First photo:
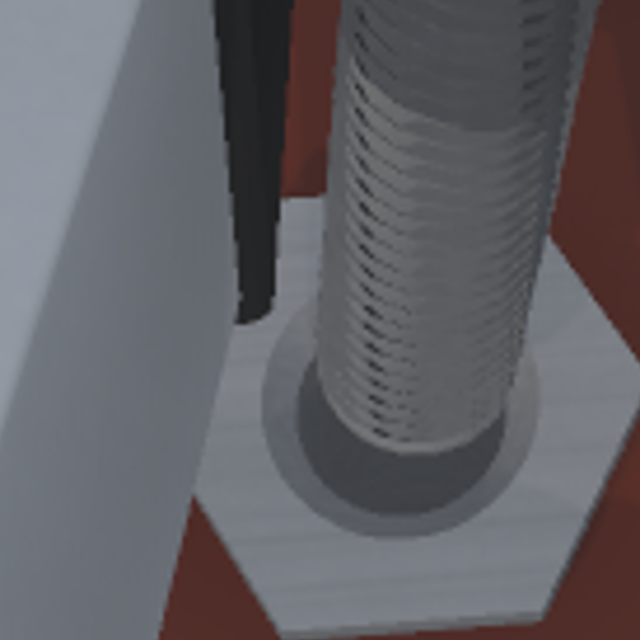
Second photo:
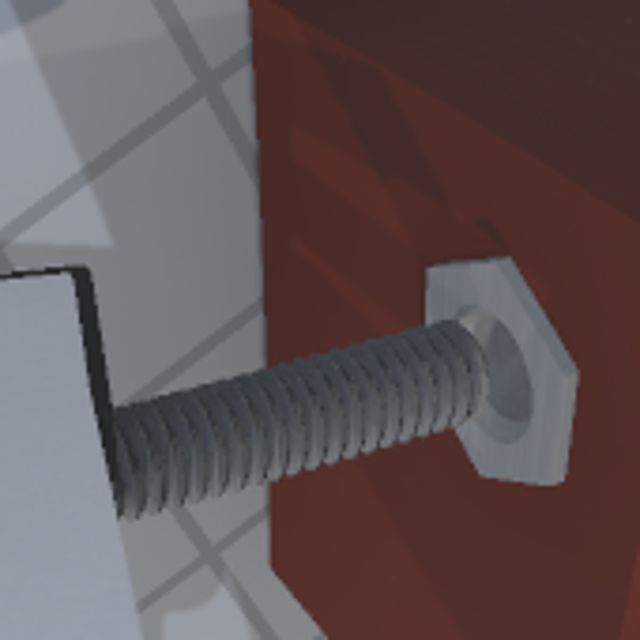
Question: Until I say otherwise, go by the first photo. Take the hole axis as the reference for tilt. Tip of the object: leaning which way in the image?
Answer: Left

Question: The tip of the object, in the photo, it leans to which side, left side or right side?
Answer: left

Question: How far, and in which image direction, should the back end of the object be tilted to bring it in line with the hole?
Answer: 5° to the left

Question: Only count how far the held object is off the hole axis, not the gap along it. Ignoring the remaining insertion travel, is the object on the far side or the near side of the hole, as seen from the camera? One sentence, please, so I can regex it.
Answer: It is on the far side.

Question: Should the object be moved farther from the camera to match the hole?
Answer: No

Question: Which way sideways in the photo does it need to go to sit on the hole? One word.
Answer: left

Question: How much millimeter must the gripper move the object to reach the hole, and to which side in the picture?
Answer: 1 mm to the left
